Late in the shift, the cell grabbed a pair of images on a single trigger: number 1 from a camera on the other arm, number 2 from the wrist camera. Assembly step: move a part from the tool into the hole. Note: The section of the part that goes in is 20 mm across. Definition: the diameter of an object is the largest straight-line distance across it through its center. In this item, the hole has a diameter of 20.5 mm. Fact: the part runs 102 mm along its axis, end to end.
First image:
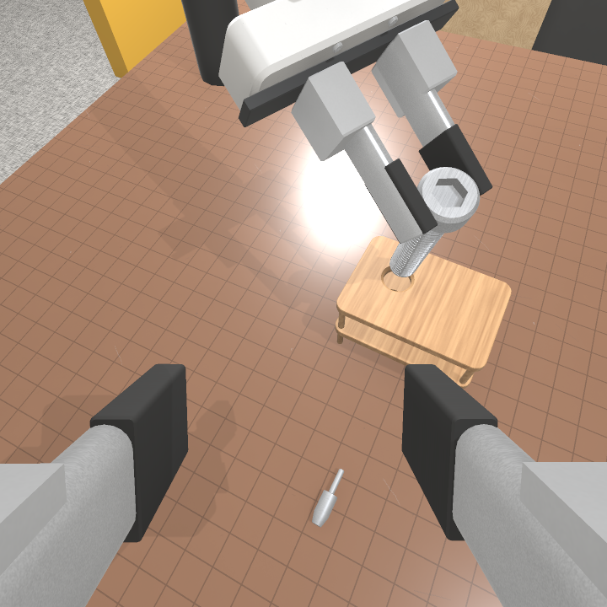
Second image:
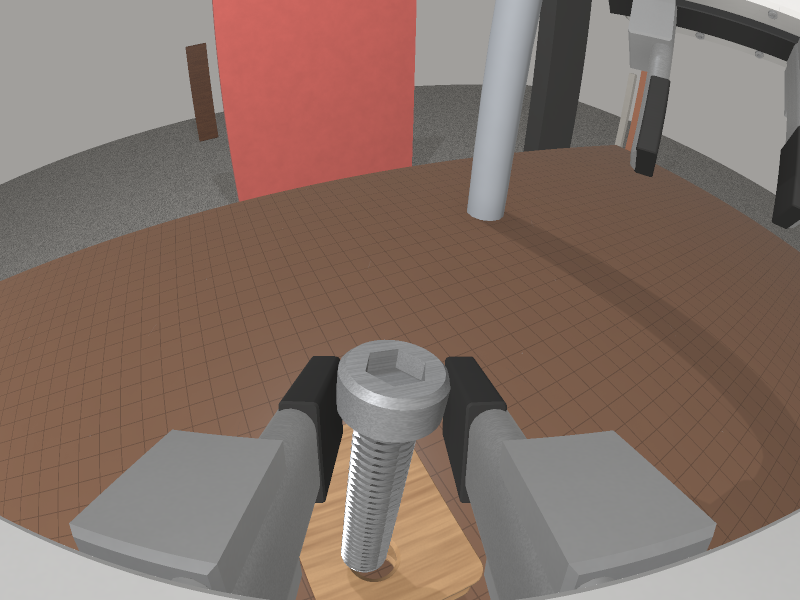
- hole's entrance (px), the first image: (397, 278)
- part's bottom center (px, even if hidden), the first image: (402, 264)
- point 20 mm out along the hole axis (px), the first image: (402, 262)
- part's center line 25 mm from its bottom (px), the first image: (411, 251)
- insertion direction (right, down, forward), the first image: [0.04, 0.51, 0.86]
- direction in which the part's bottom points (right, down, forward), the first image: [0.00, 0.26, 0.97]
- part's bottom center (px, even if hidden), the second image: (363, 554)
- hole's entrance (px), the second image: (373, 557)
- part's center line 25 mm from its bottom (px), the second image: (368, 524)
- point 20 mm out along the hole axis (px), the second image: (372, 546)
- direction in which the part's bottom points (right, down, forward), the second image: [-0.14, 0.89, 0.43]
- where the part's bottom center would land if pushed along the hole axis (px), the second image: (364, 560)
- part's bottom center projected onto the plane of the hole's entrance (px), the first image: (400, 274)
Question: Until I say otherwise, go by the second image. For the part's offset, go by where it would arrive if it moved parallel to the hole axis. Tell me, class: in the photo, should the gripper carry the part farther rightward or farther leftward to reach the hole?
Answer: It should carry it farther rightward.
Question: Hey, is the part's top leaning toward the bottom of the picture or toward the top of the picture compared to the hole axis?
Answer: up
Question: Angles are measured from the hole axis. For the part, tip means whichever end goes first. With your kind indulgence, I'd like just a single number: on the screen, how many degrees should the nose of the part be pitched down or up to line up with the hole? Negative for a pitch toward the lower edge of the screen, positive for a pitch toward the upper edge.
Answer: +13.7°
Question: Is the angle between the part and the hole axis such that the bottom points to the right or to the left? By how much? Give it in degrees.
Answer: 7.4 deg left
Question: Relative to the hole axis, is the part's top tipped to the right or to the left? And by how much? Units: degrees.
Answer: 7.4 deg right
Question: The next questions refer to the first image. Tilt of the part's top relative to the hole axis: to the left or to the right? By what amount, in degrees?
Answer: 7.0 deg right
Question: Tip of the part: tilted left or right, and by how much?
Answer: Left by 7.0°
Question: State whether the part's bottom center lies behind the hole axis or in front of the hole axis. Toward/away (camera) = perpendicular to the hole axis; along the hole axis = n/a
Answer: behind
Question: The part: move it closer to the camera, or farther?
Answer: Closer
